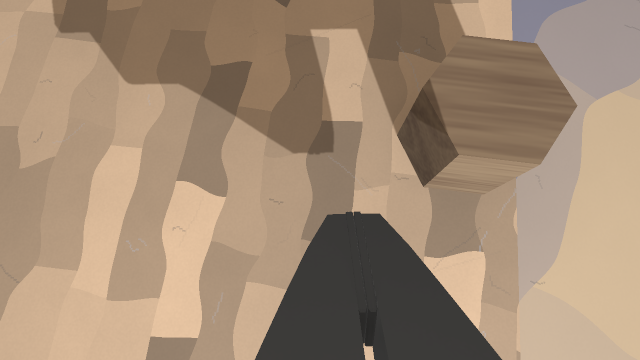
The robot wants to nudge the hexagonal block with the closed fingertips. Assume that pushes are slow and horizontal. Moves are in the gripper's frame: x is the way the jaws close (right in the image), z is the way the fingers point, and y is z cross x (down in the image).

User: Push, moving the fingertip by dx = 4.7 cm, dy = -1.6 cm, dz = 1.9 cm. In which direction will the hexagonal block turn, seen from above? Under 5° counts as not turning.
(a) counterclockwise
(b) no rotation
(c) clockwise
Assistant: a

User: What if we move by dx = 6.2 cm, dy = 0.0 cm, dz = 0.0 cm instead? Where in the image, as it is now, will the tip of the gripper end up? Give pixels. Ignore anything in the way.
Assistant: [573, 224]

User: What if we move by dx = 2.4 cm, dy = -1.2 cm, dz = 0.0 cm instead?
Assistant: [448, 190]

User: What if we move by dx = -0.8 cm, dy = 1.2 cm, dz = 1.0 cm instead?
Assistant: [321, 236]

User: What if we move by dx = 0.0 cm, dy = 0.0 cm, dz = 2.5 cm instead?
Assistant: [345, 178]
